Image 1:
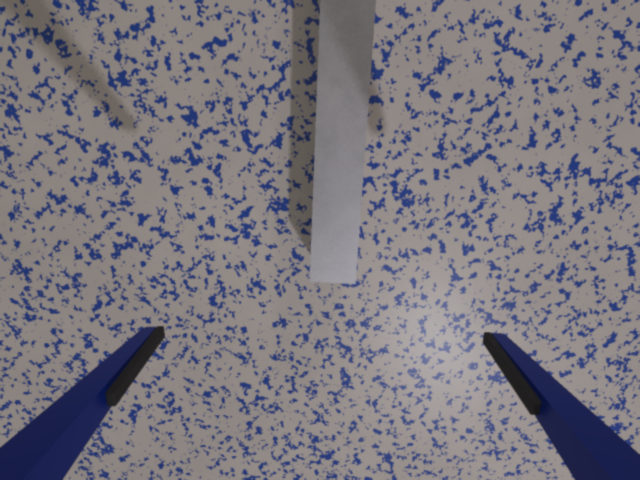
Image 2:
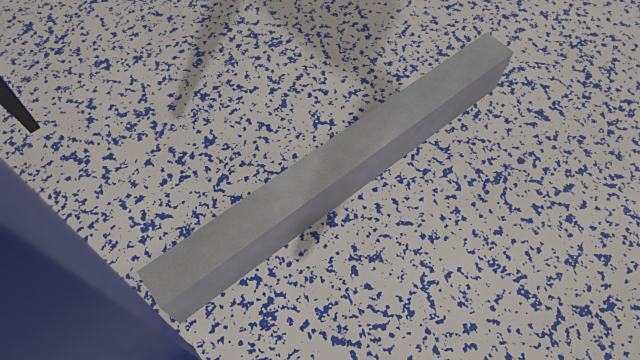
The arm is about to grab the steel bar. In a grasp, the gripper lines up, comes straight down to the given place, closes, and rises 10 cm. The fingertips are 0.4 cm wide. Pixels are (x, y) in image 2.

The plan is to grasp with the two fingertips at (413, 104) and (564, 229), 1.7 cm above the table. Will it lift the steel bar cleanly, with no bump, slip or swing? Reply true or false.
false
